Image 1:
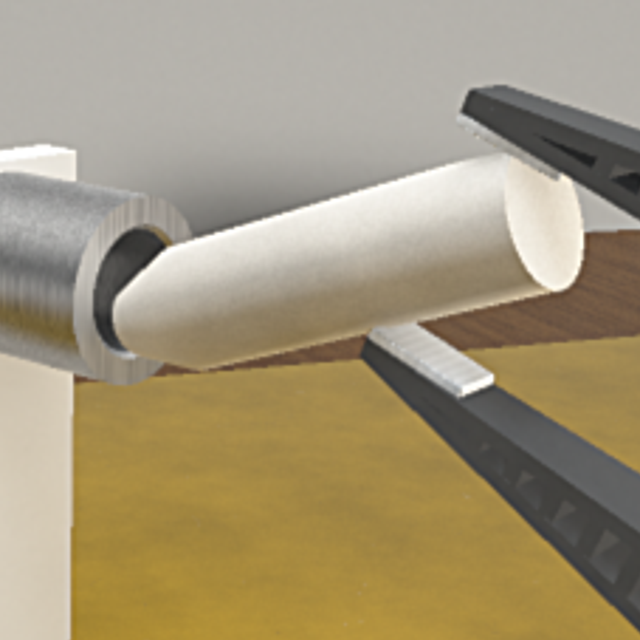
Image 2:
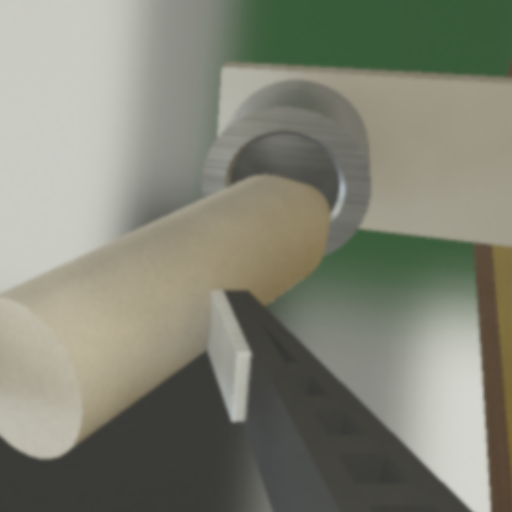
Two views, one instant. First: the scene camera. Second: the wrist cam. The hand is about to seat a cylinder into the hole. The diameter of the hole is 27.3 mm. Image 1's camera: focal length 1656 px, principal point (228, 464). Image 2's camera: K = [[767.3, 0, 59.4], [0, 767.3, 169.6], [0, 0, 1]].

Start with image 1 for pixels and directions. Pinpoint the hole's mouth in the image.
(137, 291)
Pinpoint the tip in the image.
(137, 321)
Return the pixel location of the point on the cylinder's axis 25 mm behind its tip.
(224, 299)
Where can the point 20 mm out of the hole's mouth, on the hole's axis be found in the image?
(209, 308)
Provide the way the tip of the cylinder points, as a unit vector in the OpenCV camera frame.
[-0.75, 0.13, 0.65]
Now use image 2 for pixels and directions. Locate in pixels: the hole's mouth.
(283, 187)
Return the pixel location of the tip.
(301, 212)
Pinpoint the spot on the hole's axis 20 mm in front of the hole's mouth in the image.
(276, 212)
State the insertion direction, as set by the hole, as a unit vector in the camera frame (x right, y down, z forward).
[0.35, -0.27, 0.90]
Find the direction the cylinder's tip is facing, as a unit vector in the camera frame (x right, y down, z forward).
[0.67, -0.22, 0.71]
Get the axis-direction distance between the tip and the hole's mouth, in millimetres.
4
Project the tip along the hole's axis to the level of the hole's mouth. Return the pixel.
(302, 206)
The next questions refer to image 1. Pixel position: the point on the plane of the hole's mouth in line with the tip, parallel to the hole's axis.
(123, 318)
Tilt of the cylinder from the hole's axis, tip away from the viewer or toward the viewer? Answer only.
away
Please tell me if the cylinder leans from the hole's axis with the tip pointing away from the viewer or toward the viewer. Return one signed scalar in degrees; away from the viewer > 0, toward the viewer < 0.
7
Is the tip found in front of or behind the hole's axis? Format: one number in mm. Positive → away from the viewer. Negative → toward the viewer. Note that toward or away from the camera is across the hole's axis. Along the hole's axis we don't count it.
-3
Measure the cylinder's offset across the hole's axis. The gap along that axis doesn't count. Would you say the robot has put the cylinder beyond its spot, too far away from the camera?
No
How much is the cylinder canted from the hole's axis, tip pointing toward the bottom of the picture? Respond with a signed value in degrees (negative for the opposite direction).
20
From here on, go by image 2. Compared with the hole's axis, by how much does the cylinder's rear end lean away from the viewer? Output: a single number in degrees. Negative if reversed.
3
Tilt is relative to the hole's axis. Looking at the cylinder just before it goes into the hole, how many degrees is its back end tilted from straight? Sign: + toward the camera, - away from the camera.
-3°
